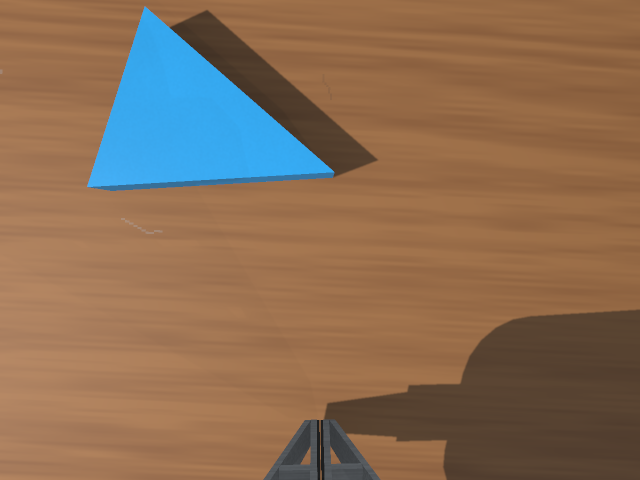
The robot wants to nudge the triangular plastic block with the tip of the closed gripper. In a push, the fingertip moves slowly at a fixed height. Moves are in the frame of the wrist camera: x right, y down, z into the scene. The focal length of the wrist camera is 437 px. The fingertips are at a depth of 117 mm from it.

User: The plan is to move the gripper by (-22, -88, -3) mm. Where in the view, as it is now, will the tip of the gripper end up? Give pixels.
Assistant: (236, 99)

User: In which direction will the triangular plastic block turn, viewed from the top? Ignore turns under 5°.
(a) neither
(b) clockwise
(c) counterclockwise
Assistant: c

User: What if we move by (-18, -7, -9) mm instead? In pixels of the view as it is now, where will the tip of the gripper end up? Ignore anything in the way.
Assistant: (246, 420)
